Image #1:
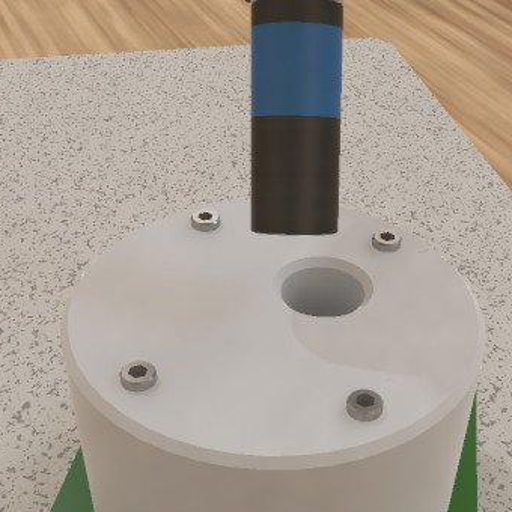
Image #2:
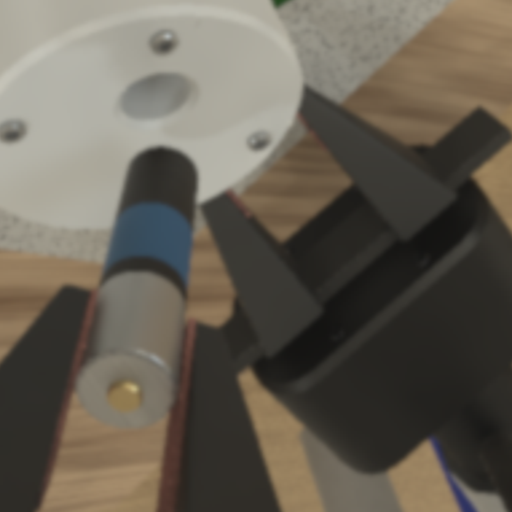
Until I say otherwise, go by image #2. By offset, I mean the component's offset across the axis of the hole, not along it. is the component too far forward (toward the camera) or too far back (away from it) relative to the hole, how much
too far back, 5.8 mm

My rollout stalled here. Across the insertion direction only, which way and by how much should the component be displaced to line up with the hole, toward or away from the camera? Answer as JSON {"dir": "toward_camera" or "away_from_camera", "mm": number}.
{"dir": "toward_camera", "mm": 5.8}

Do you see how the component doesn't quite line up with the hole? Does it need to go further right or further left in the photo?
It needs to go further right.

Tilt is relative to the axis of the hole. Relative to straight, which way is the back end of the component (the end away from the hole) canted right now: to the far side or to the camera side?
Camera side

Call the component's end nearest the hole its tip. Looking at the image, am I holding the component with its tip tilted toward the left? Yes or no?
No

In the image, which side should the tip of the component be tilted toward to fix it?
Left

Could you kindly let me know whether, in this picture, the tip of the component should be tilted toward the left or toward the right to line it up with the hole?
The tip should be tilted toward the left.
